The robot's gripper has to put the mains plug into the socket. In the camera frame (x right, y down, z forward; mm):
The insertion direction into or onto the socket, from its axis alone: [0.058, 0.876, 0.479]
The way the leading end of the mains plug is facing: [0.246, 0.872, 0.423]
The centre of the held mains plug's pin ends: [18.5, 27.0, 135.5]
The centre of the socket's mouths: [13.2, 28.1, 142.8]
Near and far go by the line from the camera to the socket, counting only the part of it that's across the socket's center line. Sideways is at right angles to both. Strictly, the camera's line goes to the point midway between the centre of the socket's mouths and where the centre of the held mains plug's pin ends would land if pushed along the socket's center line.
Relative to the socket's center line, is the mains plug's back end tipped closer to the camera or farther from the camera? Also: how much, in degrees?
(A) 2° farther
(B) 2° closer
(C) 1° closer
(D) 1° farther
A
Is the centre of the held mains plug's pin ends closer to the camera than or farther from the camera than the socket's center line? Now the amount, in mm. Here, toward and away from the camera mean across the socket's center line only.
5.3 mm closer
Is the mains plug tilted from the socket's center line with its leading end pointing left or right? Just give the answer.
right
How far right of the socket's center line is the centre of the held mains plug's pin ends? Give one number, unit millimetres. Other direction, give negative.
6.1
